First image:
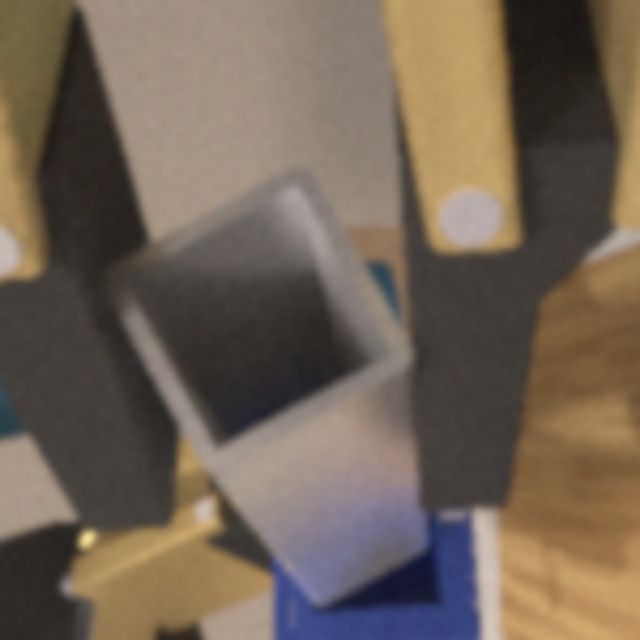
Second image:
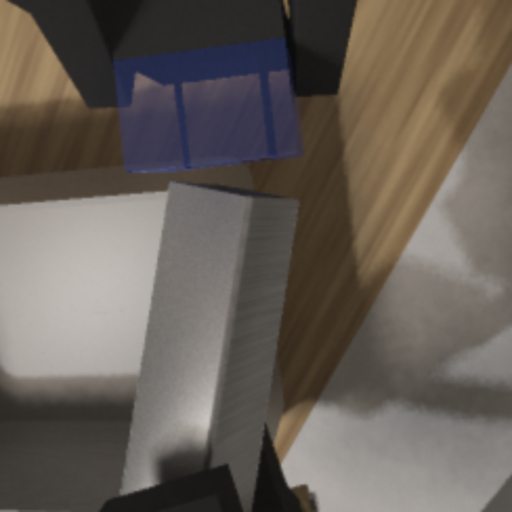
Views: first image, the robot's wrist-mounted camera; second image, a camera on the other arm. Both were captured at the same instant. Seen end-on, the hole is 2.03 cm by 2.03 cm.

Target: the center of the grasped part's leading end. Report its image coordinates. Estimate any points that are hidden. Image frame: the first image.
(343, 521)
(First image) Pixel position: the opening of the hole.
(373, 549)
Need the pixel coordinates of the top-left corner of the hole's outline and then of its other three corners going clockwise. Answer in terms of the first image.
(308, 497), (434, 489), (441, 604), (311, 612)
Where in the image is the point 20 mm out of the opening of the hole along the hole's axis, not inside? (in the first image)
(363, 486)
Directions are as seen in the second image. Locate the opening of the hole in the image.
(226, 163)
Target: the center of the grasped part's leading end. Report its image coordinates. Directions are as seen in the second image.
(236, 190)
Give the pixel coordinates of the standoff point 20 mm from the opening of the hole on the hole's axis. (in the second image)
(236, 258)
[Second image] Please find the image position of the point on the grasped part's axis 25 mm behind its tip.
(217, 312)
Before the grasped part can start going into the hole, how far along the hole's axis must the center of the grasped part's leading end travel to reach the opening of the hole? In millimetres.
5.8 mm
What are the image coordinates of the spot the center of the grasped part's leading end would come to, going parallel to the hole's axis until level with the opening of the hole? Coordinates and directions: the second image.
(233, 162)
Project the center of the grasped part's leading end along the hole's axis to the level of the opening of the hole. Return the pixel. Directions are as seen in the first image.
(346, 538)
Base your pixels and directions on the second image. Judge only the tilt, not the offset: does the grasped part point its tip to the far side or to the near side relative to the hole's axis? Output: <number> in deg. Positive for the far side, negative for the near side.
-2
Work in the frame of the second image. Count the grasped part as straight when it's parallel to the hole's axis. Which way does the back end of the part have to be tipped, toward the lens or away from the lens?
Toward the lens
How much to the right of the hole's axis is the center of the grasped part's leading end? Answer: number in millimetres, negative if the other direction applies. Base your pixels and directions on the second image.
1.5
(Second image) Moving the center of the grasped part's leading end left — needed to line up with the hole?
yes
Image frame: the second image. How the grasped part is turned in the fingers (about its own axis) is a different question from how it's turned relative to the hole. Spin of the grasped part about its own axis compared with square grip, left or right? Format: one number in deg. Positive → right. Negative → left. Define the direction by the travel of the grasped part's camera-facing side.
-26
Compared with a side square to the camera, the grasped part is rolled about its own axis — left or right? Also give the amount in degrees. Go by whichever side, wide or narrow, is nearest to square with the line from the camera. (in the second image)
34° left
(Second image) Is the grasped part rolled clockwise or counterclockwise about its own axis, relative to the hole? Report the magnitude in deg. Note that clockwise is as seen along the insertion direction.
26° counterclockwise
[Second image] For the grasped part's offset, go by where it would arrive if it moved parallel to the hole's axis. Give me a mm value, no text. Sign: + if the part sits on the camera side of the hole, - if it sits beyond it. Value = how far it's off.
4.6
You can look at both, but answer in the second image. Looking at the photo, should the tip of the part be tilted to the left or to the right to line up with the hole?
To the left.
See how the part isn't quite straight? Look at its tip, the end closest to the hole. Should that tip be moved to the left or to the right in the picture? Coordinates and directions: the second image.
Left
